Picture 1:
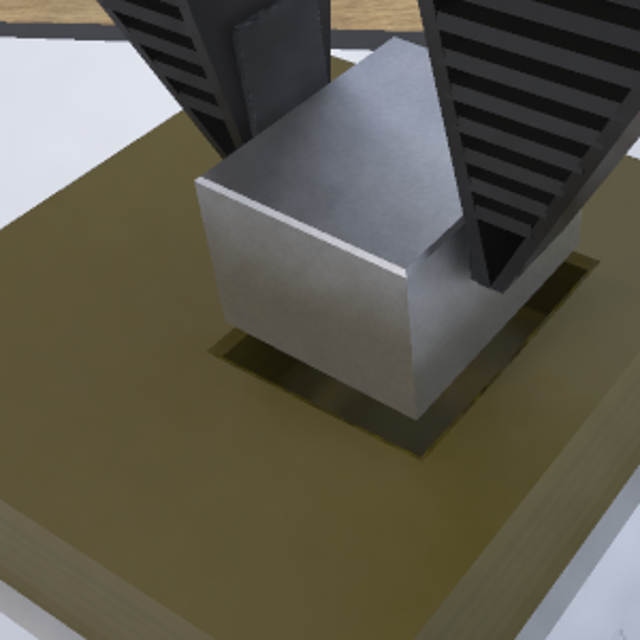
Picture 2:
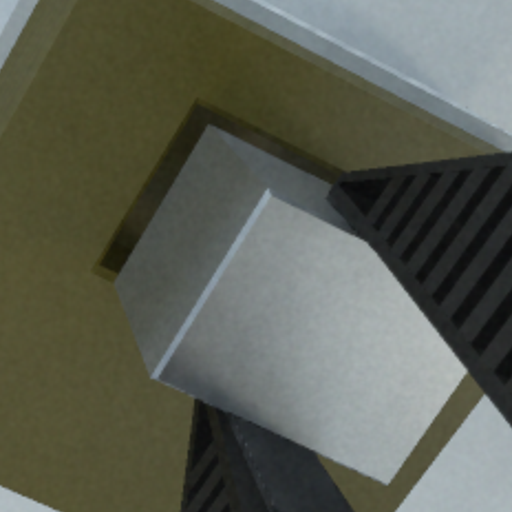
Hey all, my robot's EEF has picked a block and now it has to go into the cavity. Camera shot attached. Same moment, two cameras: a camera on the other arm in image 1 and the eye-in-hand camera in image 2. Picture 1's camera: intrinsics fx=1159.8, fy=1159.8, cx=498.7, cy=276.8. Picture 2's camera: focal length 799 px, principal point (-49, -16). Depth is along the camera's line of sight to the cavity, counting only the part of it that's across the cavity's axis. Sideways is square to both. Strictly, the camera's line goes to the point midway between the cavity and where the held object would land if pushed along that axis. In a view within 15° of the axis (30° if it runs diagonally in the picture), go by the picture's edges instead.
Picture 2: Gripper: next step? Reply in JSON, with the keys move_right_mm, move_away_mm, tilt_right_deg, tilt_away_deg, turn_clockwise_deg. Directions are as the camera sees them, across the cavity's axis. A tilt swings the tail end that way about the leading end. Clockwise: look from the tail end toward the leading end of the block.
{"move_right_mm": 0.1, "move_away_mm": 0.1, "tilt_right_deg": -2, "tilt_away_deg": 1, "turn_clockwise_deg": 0}
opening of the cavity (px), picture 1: (410, 305)
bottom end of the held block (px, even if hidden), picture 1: (409, 284)
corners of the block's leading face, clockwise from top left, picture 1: (232, 323), (403, 177), (573, 247), (415, 418)
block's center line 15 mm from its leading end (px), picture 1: (403, 200)
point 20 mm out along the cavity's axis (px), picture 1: (398, 191)
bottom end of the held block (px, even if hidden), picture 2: (260, 252)
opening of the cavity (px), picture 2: (253, 240)
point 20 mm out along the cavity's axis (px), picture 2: (302, 312)
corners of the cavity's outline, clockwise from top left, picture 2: (200, 106), (408, 211), (302, 364), (100, 269)
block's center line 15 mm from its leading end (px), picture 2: (300, 304)
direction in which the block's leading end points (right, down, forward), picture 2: [-0.02, -0.19, 0.98]
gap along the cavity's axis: 0.004 m
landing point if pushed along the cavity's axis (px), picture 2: (252, 240)
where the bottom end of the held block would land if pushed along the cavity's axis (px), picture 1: (411, 304)
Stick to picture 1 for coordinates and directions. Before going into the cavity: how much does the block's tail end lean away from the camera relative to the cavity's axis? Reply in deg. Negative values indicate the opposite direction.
-1
